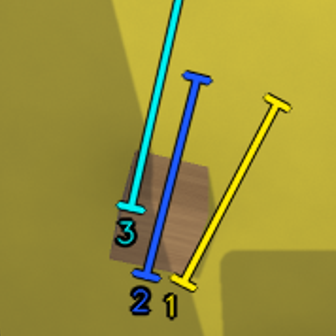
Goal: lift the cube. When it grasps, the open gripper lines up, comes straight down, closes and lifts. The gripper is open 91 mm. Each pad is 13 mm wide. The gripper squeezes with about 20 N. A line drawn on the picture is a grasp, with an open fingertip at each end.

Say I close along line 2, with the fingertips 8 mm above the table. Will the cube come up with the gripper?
Yes
